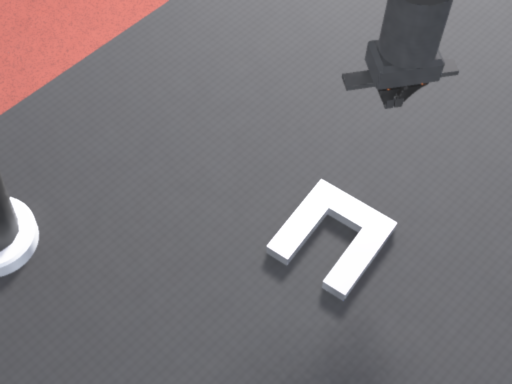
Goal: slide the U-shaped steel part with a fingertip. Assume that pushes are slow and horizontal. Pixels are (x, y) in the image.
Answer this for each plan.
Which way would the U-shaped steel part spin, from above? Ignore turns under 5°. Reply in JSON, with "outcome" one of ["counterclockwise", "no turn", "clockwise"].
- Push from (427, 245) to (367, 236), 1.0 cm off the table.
{"outcome": "no turn"}
